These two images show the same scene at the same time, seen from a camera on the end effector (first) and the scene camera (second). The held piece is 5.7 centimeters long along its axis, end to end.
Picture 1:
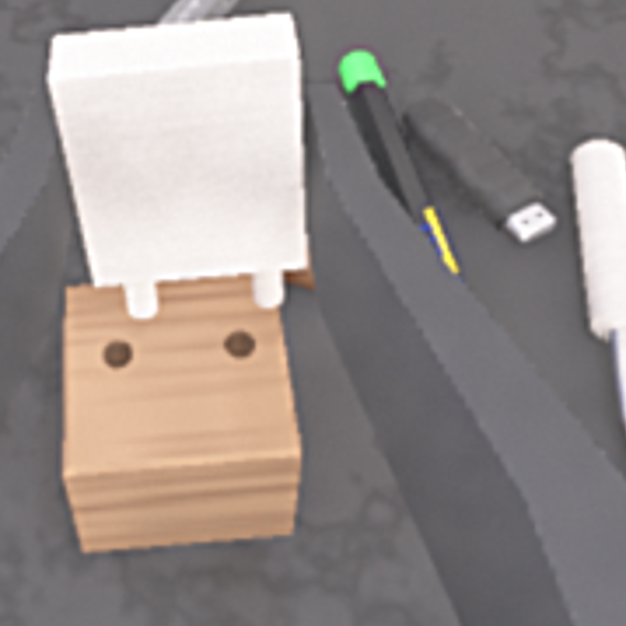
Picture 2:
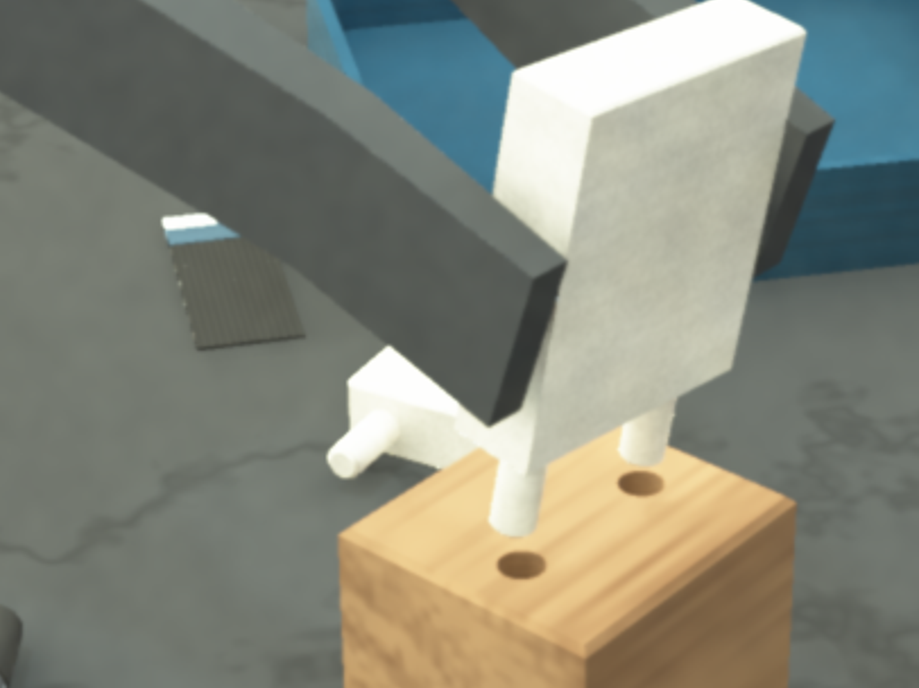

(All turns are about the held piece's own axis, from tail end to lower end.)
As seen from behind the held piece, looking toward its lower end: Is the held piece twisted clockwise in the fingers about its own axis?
no

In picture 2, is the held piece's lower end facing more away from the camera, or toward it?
away

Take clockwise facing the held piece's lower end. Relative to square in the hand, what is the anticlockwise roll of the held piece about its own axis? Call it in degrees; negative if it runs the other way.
-1.6

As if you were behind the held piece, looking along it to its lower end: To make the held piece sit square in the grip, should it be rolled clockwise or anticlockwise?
clockwise
